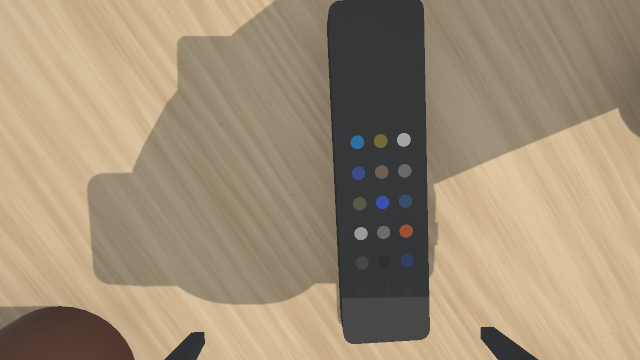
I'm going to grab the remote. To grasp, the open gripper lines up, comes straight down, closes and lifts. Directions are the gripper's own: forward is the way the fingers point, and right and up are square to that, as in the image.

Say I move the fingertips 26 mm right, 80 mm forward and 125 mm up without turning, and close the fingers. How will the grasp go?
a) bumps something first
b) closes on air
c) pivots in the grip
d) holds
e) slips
d
